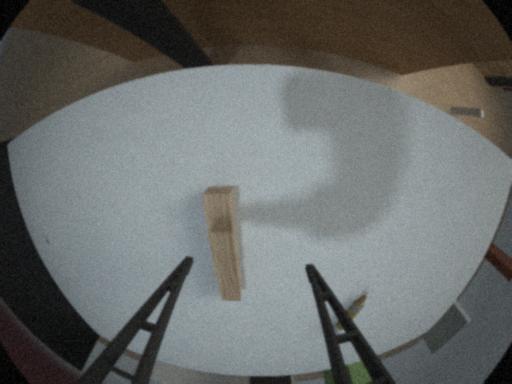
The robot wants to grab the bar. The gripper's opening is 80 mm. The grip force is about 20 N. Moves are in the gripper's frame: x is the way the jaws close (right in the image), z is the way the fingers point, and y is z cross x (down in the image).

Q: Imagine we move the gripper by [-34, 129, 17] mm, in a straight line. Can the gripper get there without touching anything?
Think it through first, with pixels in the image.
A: Path of the gripper's tip: [249, 265] to [218, 325]
Height above the table: 57 mm to 40 mm
Nothing is in the way.
Answer: Yes.

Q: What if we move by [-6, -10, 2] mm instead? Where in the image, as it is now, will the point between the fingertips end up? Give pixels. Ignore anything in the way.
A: [241, 251]

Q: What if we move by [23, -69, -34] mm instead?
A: [318, 189]
